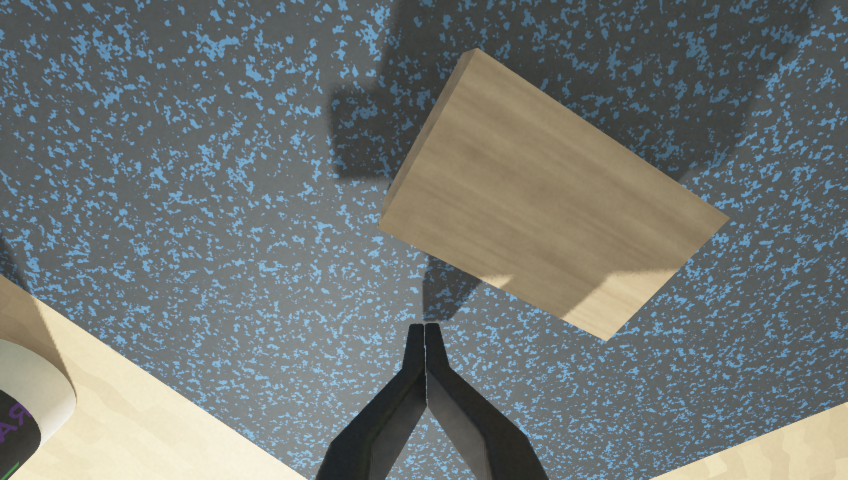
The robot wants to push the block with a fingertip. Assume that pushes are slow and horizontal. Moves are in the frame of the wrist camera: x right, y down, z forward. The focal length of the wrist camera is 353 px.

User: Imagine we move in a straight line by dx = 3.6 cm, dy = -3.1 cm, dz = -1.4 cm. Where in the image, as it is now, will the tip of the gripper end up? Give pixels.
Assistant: (544, 254)

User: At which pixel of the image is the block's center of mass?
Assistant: (539, 206)

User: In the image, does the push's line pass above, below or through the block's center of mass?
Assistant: Below it

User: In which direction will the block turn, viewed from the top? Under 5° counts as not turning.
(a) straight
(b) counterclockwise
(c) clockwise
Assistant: b
